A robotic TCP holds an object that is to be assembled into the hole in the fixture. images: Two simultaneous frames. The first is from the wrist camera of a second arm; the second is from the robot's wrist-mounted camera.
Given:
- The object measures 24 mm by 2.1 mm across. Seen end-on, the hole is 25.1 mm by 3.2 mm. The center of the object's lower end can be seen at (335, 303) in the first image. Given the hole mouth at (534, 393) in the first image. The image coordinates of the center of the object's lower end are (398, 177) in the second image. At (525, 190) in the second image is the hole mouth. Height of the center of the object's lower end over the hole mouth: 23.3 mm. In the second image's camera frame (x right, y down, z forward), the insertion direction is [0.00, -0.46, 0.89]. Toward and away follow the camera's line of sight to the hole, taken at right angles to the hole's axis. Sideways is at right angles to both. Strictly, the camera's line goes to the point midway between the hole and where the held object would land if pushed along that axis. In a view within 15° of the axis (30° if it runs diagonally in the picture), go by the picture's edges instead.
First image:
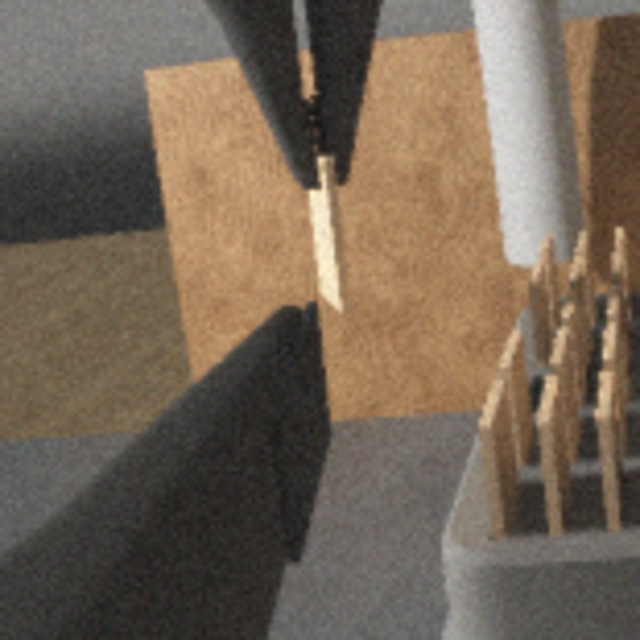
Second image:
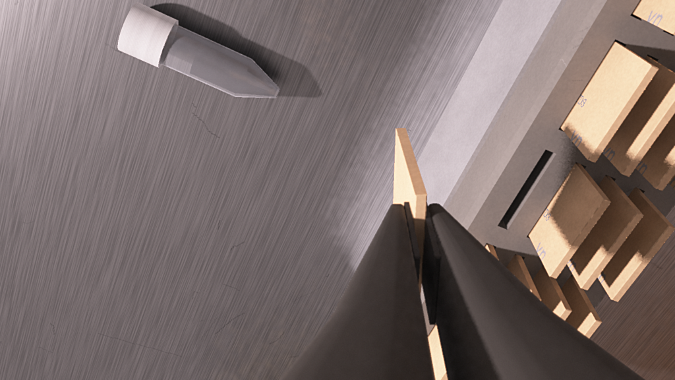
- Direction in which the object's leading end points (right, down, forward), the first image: [0.09, 0.98, 0.20]
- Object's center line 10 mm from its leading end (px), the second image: (403, 198)
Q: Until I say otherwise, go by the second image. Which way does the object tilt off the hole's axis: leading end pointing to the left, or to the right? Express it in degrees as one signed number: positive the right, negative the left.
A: -2
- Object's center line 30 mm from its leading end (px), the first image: (319, 162)
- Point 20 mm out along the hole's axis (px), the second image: (547, 229)
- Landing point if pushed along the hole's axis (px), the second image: (391, 137)
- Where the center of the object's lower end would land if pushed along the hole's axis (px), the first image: (351, 407)
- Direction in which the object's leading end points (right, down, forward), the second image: [-0.02, -0.45, 0.89]
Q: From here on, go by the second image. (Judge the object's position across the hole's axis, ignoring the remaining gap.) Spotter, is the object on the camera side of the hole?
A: Yes
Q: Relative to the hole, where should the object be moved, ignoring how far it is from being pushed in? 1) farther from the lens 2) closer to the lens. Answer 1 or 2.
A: 1
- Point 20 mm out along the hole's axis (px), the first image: (524, 302)
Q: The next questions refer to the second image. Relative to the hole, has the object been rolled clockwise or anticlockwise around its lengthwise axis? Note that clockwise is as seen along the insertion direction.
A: Anticlockwise
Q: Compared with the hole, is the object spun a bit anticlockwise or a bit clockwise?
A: anticlockwise
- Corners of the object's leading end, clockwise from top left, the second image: (395, 127), (405, 127), (401, 224), (392, 224)
